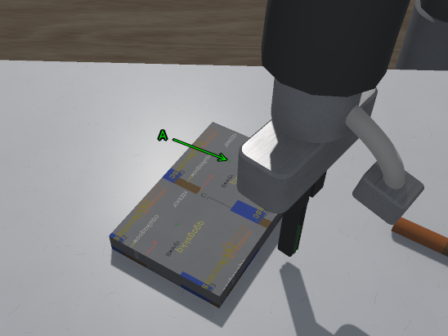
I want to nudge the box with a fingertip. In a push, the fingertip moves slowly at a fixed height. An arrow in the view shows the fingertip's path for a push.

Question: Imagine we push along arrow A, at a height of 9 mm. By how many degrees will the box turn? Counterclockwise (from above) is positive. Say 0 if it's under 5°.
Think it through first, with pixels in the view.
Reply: The push goes from (173, 139) to (225, 159).
In the view, it goes mostly right.
The center of mass is at (215, 204).
The push's line passes above the center of mass.
Pushing right, above the center of mass, turns it clockwise.
Answer: -18
